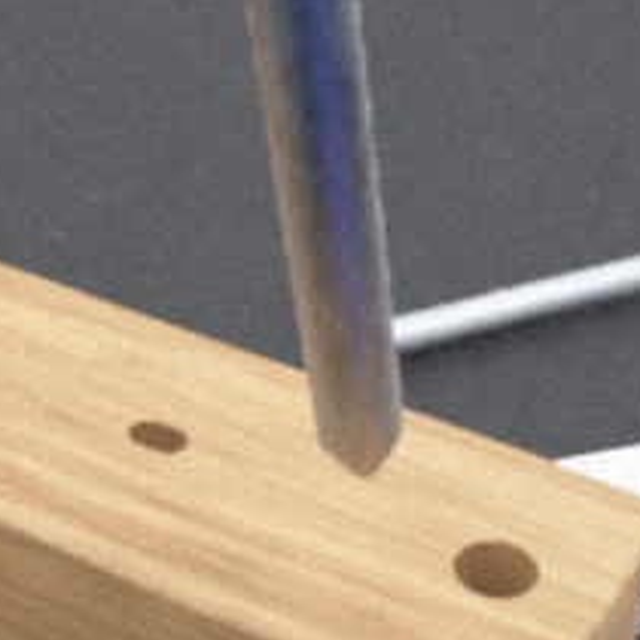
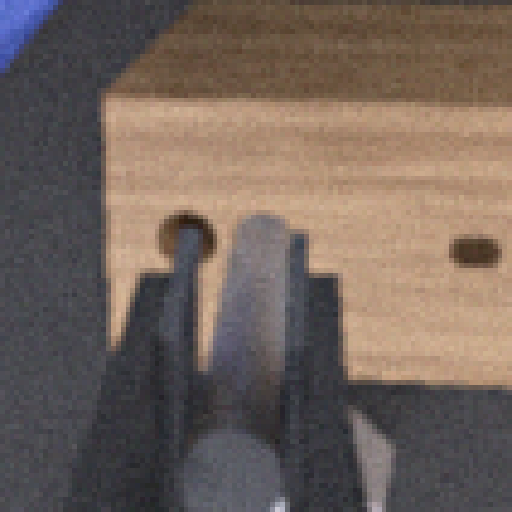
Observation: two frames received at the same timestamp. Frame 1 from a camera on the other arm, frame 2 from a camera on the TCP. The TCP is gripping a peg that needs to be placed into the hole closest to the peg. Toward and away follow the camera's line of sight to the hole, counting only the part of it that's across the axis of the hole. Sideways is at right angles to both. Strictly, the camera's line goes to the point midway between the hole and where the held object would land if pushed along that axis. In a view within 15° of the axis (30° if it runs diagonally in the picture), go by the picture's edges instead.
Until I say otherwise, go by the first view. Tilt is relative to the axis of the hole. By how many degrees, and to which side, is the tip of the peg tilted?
10° to the right

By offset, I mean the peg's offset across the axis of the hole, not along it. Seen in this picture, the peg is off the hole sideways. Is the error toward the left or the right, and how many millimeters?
Toward the left, 10.4 mm

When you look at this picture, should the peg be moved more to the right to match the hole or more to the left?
right

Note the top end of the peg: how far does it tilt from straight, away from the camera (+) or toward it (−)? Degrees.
-4°
